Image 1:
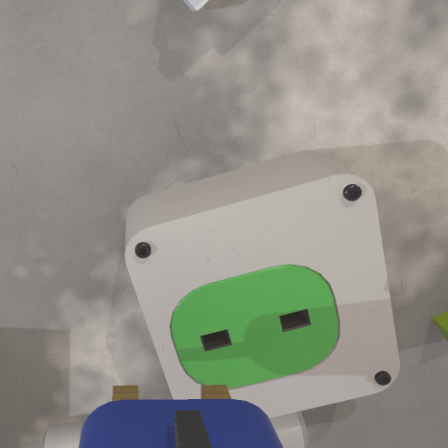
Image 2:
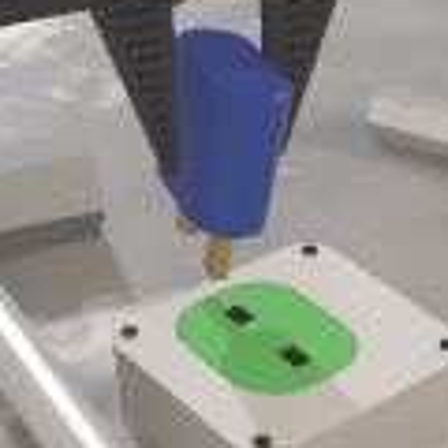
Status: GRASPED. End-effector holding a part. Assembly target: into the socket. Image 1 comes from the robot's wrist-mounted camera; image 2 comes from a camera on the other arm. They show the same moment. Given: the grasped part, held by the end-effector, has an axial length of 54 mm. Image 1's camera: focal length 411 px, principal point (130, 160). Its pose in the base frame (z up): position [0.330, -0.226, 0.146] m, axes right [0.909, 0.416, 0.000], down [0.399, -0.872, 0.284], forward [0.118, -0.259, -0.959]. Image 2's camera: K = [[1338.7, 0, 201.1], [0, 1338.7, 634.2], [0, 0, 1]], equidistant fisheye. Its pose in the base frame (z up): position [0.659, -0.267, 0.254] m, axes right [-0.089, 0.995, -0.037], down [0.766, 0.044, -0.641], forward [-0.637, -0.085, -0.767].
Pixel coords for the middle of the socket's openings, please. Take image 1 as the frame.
(255, 330)
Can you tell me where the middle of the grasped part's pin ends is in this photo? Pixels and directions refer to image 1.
(169, 391)
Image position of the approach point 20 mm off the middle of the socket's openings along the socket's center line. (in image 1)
(280, 390)
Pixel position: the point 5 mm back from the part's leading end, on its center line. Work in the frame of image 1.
(171, 405)
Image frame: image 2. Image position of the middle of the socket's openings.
(266, 335)
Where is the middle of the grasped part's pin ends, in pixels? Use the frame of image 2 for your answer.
(199, 252)
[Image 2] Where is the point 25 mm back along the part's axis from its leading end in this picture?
(214, 166)
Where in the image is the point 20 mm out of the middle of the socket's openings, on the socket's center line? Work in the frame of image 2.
(265, 269)
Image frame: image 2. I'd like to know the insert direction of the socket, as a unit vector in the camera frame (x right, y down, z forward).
[0.04, 0.64, 0.77]
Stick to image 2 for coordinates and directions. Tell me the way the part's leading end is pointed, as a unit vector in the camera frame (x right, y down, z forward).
[-0.15, 0.68, 0.72]
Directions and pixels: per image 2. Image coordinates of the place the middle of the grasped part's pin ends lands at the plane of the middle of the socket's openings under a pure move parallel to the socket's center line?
(201, 290)
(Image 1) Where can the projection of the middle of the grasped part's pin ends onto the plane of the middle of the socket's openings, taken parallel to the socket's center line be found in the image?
(165, 355)
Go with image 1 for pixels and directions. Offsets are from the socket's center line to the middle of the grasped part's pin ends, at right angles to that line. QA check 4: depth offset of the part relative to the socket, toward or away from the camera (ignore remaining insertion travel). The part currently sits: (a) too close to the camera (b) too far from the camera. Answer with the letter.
b
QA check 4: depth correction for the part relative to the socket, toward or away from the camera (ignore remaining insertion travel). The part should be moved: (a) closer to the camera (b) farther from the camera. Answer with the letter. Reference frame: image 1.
a
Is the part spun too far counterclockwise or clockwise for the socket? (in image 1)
Clockwise
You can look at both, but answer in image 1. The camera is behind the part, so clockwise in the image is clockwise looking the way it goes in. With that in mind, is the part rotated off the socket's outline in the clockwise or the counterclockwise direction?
It's rotated off in the clockwise direction.
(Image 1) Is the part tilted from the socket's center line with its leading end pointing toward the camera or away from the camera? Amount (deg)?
11° away
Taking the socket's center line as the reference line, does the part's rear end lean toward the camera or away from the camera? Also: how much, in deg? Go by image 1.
11° toward
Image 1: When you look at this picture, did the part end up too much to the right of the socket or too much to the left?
left
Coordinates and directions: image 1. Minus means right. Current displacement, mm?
25.7 mm
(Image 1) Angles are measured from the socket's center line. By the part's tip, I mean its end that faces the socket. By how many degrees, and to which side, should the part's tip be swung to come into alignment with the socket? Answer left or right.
3 degrees, right
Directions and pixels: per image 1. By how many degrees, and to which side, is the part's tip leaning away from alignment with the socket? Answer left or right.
3 degrees, left
